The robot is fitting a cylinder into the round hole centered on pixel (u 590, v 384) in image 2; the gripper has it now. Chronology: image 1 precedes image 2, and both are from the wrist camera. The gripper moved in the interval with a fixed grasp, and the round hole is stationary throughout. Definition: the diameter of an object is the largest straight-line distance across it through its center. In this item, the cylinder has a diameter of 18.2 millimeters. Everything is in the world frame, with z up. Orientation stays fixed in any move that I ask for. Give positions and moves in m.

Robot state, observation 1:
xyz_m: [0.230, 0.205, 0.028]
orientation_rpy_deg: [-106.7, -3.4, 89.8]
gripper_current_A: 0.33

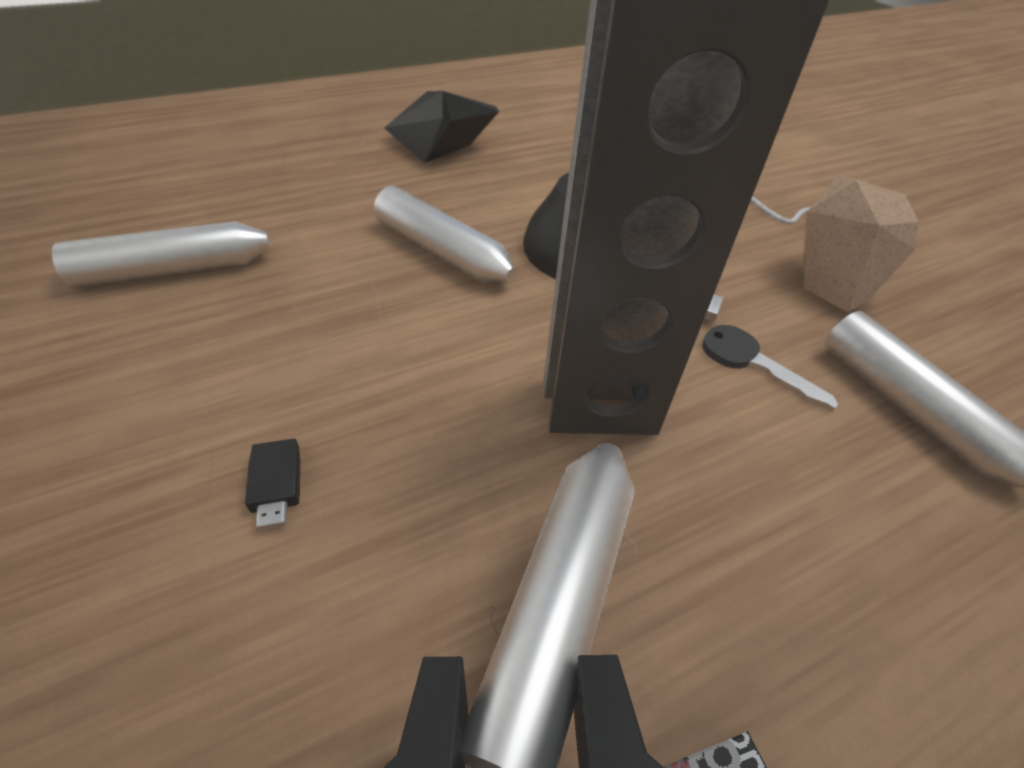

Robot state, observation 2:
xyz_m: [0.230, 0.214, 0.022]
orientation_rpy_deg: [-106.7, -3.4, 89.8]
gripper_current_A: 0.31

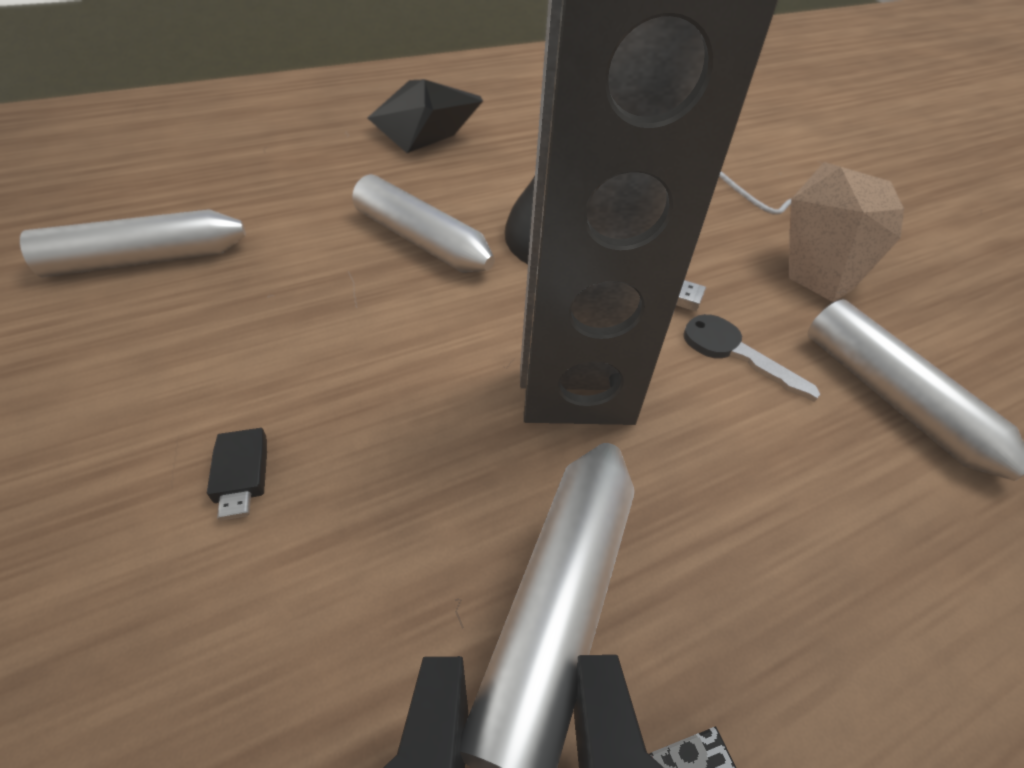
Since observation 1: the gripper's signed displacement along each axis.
[0.000, 0.009, -0.006]
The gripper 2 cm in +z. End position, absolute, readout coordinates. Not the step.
[0.230, 0.214, 0.042]
